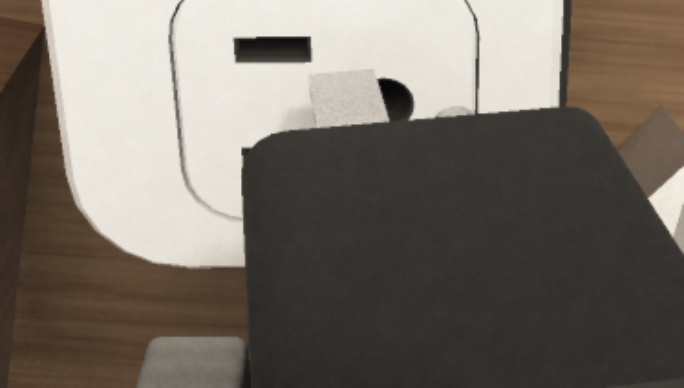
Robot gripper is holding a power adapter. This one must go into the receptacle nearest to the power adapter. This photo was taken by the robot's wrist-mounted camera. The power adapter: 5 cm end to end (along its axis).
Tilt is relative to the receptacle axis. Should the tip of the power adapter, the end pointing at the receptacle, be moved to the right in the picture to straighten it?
Yes

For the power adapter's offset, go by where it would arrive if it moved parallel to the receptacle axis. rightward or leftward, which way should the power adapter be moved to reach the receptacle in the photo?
leftward

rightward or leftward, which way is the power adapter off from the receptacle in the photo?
rightward
